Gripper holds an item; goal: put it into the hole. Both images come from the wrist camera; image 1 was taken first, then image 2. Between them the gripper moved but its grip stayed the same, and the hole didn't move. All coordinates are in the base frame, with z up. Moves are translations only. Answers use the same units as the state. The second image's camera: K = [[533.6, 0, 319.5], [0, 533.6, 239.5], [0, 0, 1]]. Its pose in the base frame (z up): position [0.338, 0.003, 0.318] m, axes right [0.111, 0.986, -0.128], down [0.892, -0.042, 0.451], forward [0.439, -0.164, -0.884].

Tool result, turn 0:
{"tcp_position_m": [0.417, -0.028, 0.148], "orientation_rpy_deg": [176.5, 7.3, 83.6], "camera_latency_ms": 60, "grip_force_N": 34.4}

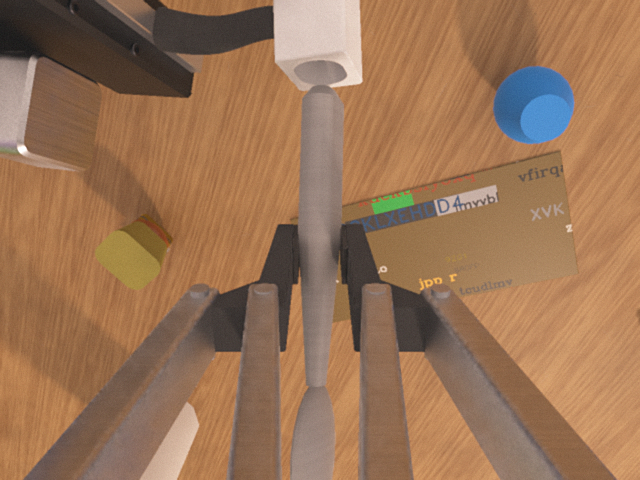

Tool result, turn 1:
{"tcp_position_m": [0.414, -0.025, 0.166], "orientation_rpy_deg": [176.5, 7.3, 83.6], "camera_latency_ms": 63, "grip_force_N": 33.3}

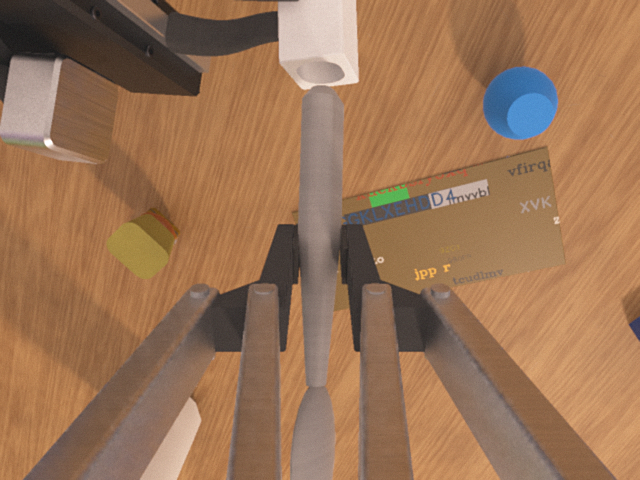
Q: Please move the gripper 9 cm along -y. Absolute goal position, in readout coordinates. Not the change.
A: [0.414, -0.115, 0.166]

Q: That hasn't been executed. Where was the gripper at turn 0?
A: [0.417, -0.028, 0.148]
